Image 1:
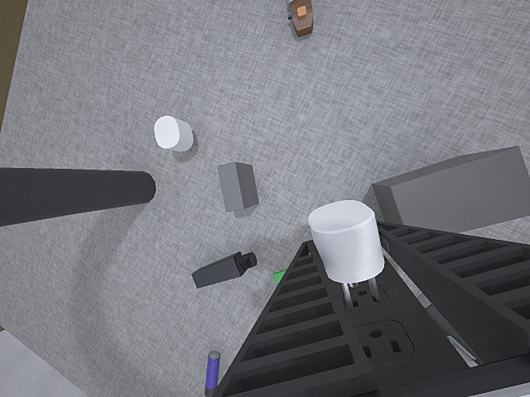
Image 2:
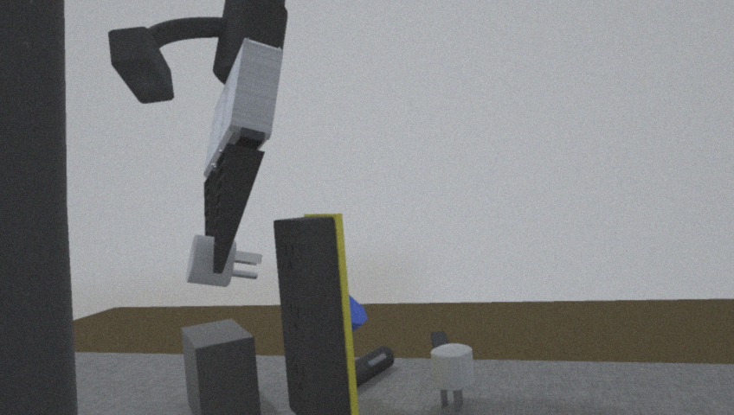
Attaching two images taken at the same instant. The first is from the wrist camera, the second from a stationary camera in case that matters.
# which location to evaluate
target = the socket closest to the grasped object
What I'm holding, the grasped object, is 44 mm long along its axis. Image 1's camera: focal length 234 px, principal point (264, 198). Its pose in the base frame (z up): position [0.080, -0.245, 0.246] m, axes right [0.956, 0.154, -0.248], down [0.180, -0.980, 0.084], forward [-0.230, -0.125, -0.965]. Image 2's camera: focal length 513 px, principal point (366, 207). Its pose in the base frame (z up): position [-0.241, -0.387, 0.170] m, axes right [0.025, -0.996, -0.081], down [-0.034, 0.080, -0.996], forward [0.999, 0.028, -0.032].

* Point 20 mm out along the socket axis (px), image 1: (362, 302)
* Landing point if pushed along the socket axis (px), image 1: (376, 336)
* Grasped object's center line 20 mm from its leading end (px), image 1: (349, 259)
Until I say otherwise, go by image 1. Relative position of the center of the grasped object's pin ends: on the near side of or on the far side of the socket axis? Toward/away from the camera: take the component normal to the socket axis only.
Far side
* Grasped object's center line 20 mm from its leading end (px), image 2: (228, 263)
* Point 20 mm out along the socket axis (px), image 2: (262, 261)
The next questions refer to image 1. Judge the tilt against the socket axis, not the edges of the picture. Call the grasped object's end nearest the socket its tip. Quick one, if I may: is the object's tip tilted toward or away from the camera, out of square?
Away
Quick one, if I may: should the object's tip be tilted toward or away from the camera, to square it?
Toward
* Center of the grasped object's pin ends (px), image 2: (258, 267)
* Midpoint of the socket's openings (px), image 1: (378, 340)
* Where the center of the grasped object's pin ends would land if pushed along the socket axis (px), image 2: (290, 262)
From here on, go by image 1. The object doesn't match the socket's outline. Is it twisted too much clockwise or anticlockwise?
anticlockwise
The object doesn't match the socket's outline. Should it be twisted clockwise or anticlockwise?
clockwise
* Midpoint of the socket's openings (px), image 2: (289, 257)
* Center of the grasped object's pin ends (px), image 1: (358, 292)
